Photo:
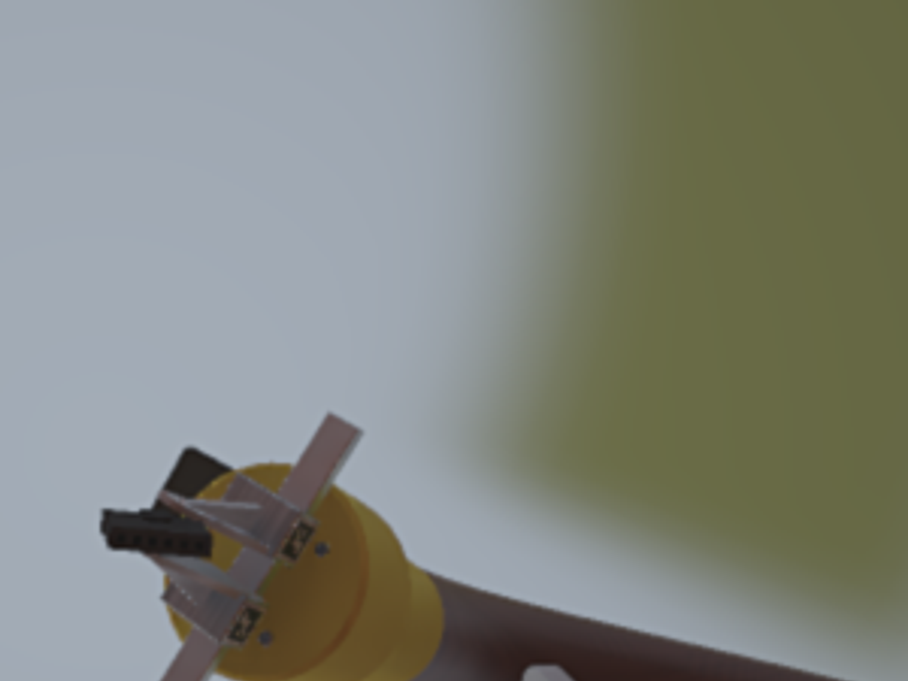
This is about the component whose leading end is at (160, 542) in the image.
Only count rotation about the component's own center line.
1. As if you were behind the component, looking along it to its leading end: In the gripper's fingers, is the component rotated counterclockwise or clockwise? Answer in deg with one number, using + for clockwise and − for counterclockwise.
26
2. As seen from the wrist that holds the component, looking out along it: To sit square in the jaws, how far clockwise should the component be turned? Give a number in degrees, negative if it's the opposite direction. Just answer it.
-26
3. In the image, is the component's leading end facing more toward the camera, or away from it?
toward
